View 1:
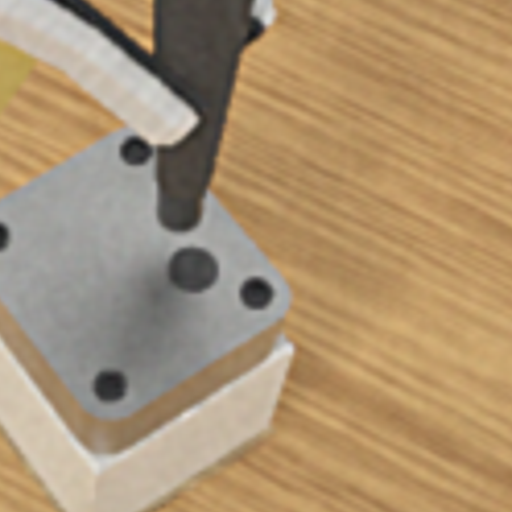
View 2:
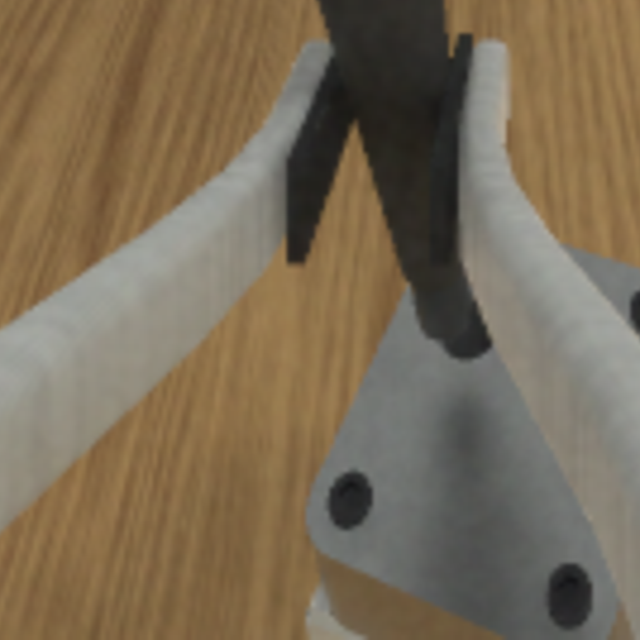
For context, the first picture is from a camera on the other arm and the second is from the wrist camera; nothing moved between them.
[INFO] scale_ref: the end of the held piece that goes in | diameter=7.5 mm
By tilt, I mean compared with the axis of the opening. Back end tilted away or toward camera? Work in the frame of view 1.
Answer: away

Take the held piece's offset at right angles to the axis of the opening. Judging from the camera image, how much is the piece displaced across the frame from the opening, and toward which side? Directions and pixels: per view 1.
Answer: 4 mm toward the left

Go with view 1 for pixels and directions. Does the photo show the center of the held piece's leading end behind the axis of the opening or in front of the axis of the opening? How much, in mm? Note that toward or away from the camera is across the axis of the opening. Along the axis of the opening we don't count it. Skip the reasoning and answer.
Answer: 3 mm behind

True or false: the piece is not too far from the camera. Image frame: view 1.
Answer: False
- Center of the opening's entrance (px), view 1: (193, 269)
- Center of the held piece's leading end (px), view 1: (179, 214)
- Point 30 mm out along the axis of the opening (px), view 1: (211, 176)
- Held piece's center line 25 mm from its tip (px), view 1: (188, 126)
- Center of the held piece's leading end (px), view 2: (445, 312)
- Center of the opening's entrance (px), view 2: (469, 327)
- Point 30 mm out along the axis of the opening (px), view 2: (446, 177)
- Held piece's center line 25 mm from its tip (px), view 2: (420, 187)
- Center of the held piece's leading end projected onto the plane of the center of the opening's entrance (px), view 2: (454, 365)
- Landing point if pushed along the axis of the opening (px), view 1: (173, 247)
